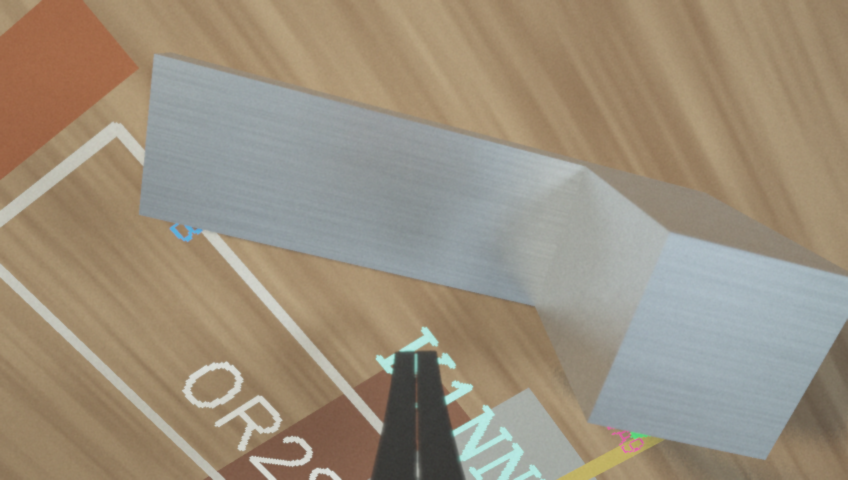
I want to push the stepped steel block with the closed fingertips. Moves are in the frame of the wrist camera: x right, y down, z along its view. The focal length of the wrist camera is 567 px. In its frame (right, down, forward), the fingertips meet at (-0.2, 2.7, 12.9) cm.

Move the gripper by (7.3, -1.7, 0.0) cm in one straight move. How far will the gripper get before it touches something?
About 3.3 cm

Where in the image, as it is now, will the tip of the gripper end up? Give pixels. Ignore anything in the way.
(736, 285)
